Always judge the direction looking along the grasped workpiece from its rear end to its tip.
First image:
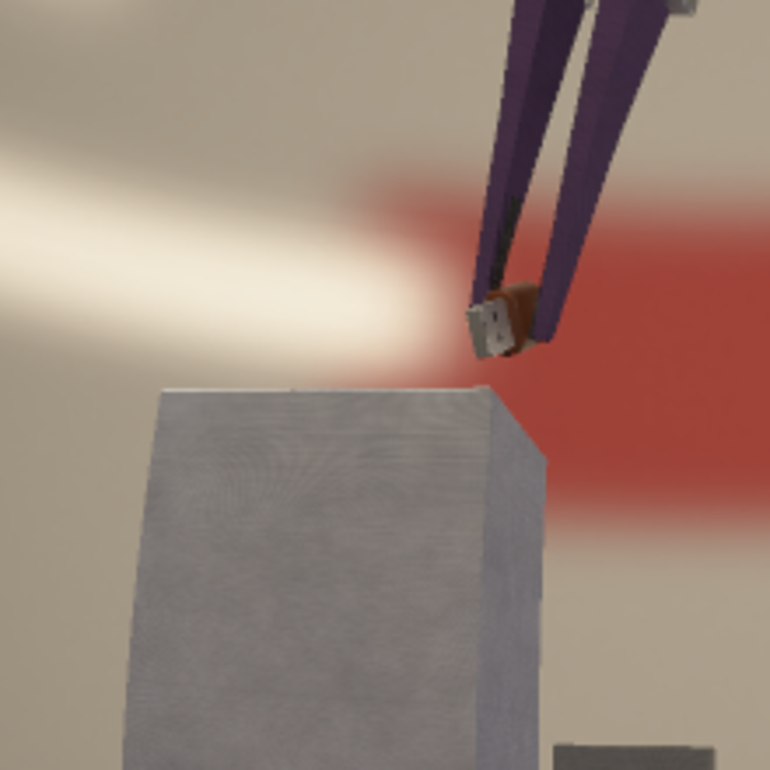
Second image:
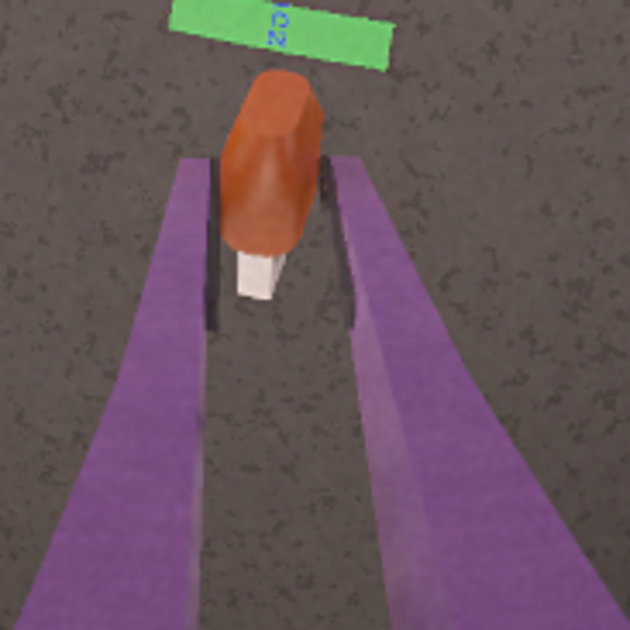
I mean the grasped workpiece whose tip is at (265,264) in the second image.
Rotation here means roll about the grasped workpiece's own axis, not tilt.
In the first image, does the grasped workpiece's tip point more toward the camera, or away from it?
toward
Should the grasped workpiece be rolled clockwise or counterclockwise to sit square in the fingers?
counterclockwise
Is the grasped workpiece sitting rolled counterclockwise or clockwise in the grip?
clockwise
